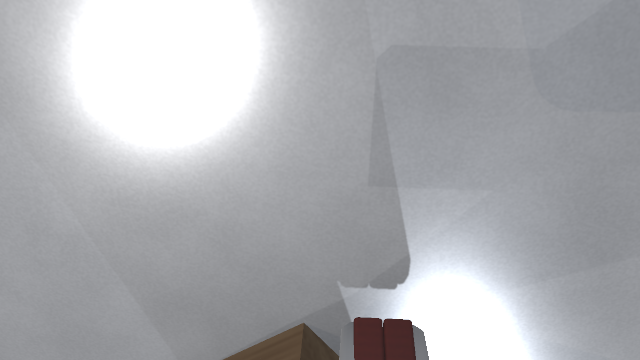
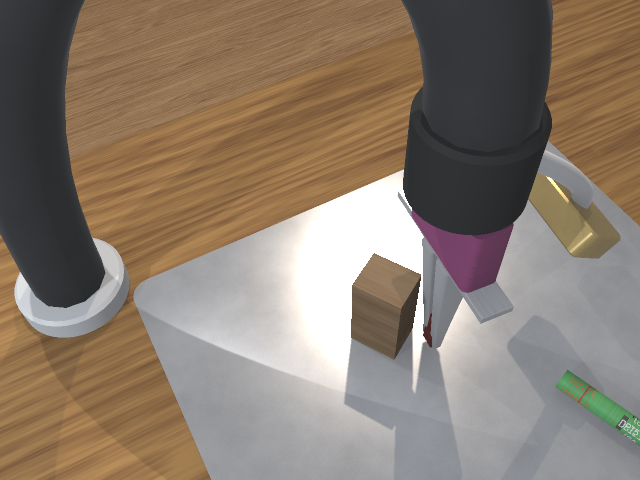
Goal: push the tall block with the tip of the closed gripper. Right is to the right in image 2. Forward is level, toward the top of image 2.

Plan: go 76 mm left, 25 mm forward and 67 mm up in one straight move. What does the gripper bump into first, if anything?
The tall block
